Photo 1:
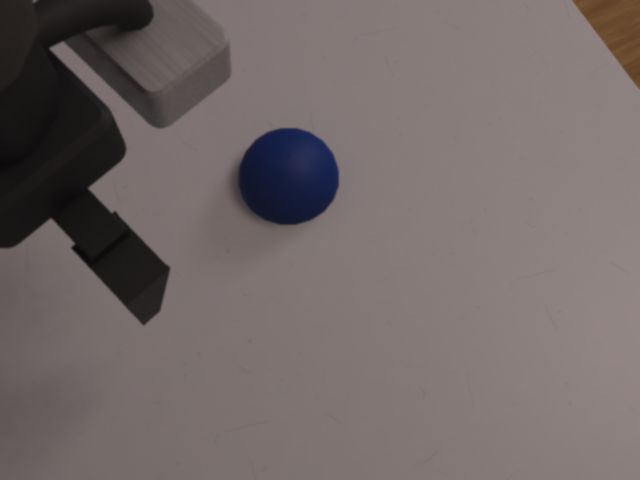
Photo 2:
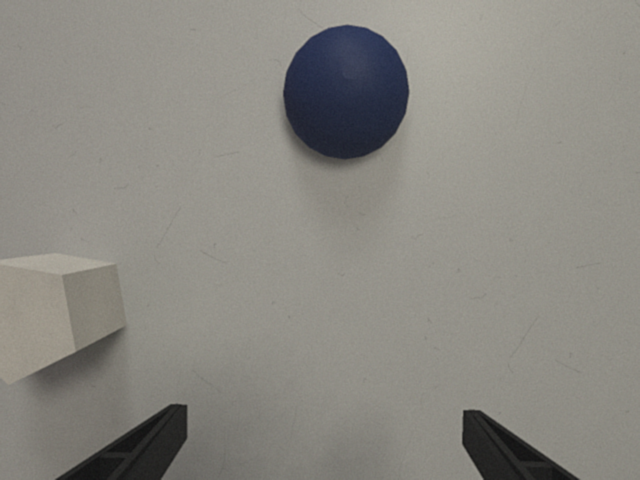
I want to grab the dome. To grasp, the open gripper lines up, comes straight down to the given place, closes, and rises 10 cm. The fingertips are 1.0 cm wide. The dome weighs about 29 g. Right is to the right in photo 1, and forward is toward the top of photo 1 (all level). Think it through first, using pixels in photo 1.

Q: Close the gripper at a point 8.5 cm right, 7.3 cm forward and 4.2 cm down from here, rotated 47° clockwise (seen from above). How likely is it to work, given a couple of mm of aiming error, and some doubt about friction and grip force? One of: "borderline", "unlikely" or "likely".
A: Open fingertips: [278, 218] and [287, 90]
Their height above the table: 3.3 cm
Way in: clear.
Between the pads: nothing. They close 0.4 cm short of it.
Answer: unlikely
